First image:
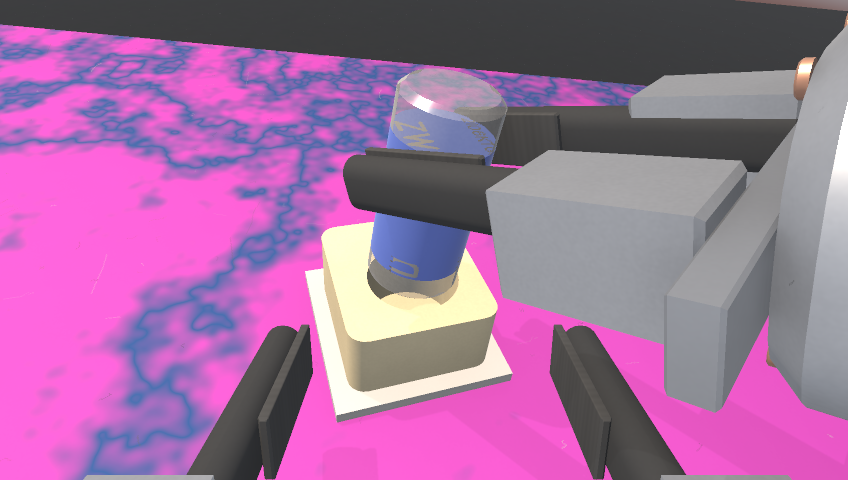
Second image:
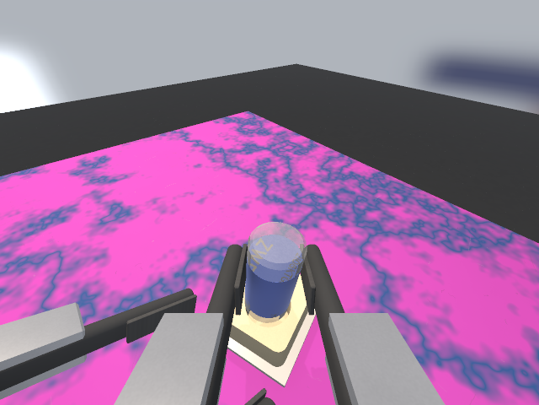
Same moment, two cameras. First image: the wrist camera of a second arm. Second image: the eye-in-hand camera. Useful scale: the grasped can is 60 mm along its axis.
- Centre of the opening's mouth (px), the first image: (413, 276)
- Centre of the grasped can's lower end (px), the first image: (411, 271)
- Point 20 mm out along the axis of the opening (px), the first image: (417, 226)
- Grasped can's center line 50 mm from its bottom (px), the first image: (445, 124)
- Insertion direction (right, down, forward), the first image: [-0.08, 0.77, 0.64]
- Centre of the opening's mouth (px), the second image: (268, 303)
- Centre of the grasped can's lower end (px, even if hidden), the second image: (266, 301)
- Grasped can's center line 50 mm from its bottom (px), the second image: (275, 253)
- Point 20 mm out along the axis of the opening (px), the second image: (268, 285)
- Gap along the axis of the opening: 2.7 mm
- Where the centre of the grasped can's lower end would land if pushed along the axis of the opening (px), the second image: (266, 303)
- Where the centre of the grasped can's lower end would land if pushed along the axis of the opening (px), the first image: (410, 277)
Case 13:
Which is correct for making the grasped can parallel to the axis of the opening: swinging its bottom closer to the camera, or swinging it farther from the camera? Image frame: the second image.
Closer
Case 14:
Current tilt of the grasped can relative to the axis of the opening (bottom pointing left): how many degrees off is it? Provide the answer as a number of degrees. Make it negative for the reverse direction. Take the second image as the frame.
6
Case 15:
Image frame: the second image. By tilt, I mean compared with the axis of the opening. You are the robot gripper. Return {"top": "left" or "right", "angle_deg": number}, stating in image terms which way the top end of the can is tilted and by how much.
{"top": "right", "angle_deg": 6}
